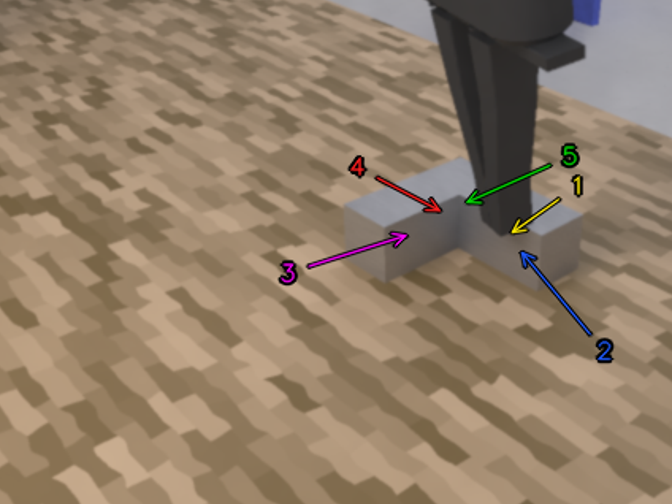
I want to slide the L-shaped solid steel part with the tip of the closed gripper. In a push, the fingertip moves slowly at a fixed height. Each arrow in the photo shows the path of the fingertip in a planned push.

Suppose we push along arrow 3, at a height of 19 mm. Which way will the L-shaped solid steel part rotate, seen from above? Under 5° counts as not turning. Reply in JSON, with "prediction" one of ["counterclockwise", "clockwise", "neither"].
{"prediction": "neither"}

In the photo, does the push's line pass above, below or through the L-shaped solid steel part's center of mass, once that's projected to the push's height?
Through it

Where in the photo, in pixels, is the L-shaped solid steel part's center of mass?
(462, 222)

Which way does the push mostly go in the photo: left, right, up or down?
right

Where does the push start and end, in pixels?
From (308, 266) to (405, 235)
